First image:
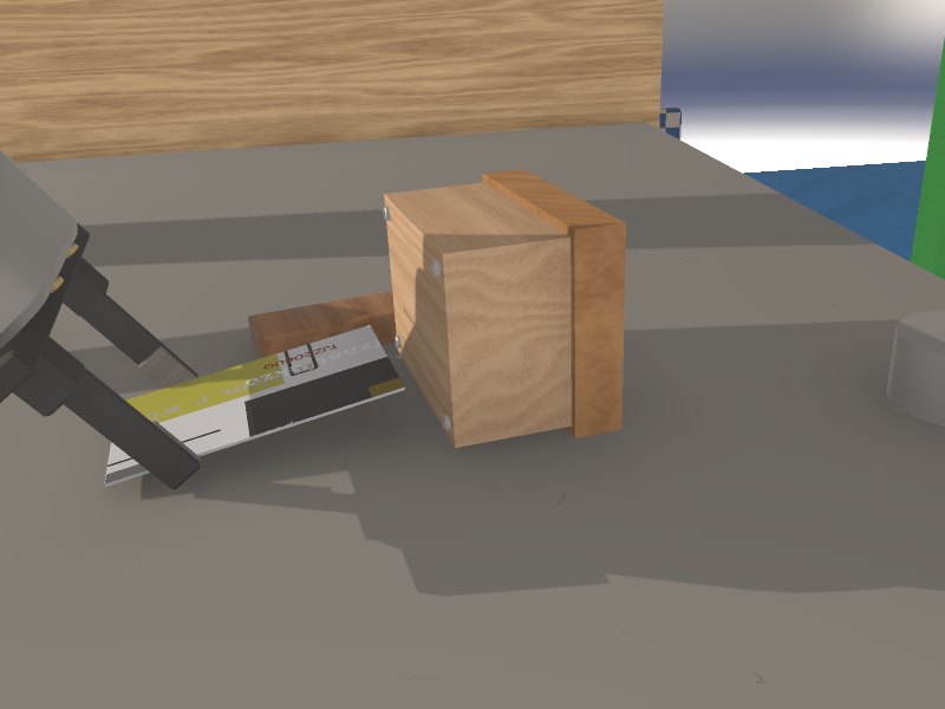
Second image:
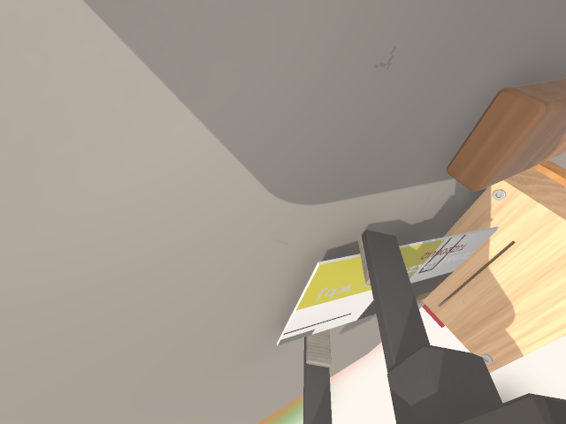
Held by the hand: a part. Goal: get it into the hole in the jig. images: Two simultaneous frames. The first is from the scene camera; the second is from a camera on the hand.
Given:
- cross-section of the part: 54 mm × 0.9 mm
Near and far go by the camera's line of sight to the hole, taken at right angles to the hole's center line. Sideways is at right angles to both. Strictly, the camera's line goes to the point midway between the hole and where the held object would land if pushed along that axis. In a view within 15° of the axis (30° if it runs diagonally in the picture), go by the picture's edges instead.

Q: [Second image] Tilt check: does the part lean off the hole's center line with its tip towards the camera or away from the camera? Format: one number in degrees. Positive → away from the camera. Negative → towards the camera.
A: -1.6
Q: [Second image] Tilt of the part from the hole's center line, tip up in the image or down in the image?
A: Down
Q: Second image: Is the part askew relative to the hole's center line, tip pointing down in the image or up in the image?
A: Down
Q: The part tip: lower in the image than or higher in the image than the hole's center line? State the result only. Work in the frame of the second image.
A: Higher
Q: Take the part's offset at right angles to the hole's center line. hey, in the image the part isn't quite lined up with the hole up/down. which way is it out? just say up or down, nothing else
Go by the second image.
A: up
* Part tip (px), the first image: [386, 354]
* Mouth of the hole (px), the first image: [422, 337]
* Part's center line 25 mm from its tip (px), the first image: [309, 378]
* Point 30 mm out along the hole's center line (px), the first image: [326, 352]
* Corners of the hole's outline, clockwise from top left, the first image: [404, 308], [444, 366], [444, 370], [404, 312]
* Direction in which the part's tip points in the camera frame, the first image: [0.94, -0.30, 0.18]
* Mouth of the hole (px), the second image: [471, 278]
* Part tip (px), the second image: [456, 267]
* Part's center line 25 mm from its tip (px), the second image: [419, 277]
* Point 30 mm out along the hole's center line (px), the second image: [437, 300]
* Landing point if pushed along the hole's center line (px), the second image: [468, 260]
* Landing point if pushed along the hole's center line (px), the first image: [419, 349]
